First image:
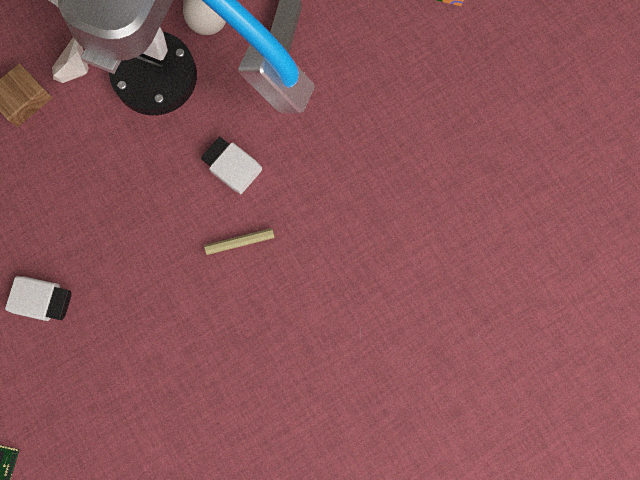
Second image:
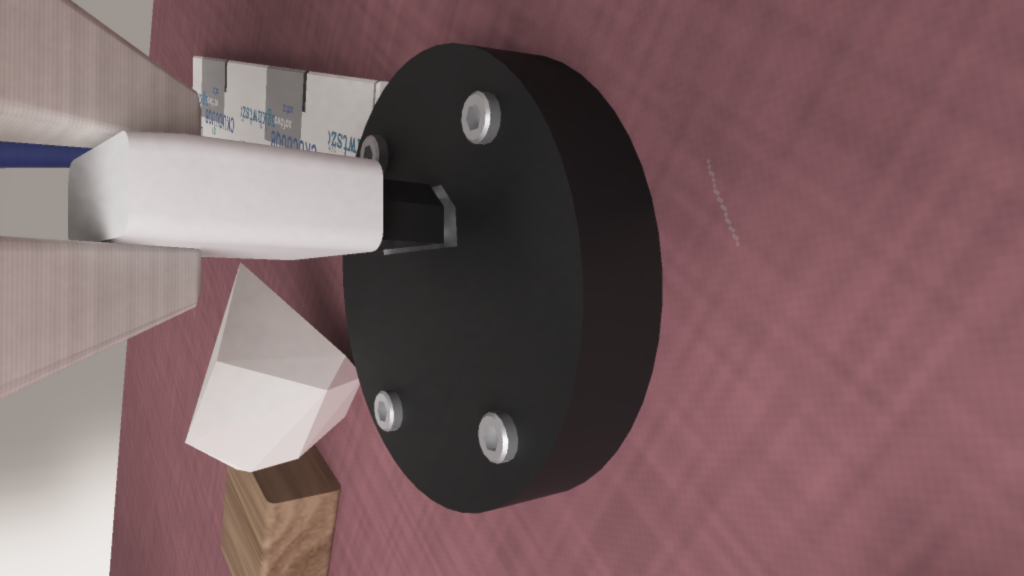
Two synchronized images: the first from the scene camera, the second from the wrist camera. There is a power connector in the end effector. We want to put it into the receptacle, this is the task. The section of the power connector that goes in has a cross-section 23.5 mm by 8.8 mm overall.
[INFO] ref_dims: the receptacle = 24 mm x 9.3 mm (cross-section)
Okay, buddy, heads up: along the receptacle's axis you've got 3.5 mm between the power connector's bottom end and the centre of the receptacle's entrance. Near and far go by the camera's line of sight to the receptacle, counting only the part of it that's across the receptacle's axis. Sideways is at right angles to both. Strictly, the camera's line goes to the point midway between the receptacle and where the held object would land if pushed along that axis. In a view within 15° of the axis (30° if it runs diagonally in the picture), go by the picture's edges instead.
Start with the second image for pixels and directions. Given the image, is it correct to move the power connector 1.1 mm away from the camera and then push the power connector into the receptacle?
Not yet. Swing the power connector's rear end 4.0 degrees down in the image and 5.8 degrees away from the camera, pivoting on its tip. Then make that move, and guide it straight in.

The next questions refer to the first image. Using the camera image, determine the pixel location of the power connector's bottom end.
[150, 55]

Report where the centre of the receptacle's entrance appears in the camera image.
[150, 57]

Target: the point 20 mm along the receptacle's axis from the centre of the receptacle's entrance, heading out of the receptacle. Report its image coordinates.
[143, 45]

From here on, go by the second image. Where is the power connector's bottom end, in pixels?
[399, 219]

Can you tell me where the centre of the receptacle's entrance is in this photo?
[416, 221]

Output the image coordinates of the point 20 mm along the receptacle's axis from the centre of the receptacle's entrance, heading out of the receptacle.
[291, 221]

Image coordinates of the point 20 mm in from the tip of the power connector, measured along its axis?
[274, 209]

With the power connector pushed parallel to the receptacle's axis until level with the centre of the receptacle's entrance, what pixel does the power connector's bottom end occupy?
[419, 219]

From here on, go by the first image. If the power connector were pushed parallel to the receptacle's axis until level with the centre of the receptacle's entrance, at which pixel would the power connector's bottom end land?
[152, 57]
